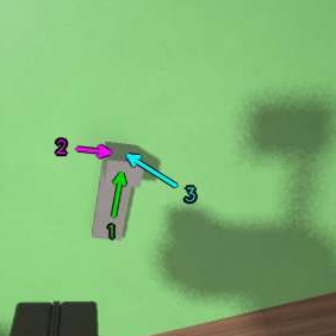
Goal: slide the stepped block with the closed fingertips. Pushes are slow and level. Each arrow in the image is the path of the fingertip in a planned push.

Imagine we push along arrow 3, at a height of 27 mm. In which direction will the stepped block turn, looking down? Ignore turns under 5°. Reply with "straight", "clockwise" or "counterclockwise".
counterclockwise
